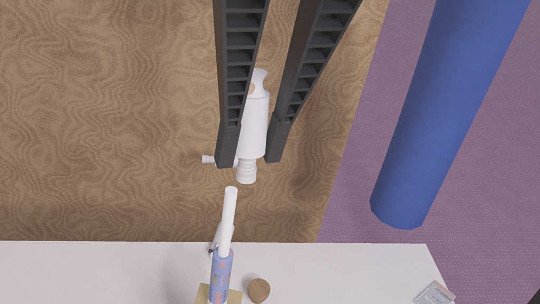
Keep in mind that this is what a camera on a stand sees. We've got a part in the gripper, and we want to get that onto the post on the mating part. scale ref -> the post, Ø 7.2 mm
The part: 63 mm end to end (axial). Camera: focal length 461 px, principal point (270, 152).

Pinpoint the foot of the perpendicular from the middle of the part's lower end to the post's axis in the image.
(233, 177)

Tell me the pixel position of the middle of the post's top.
(231, 190)

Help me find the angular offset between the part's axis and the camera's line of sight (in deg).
60°

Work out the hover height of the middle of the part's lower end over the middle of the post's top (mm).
9.6 mm

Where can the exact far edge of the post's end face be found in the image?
(232, 186)

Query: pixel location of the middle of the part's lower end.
(245, 179)

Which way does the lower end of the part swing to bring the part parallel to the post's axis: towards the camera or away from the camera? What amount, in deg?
away, 10°

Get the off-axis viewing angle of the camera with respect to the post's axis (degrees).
48°

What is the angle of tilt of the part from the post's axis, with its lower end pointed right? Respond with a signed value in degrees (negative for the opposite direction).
4

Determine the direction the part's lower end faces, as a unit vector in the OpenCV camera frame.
[-0.08, 0.89, 0.45]

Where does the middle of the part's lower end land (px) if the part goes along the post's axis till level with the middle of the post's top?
(244, 191)
